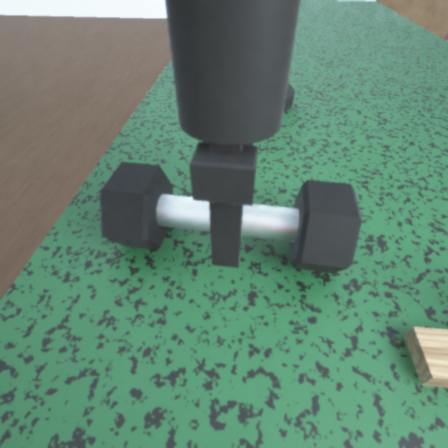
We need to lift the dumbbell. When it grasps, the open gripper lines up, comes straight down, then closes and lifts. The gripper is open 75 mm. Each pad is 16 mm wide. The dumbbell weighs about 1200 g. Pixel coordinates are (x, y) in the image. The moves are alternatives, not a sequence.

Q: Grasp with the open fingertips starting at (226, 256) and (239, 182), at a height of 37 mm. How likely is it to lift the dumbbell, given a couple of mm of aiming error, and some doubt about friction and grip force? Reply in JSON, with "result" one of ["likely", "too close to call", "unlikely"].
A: {"result": "unlikely"}

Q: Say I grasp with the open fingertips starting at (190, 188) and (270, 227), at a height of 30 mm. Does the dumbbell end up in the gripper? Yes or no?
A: No
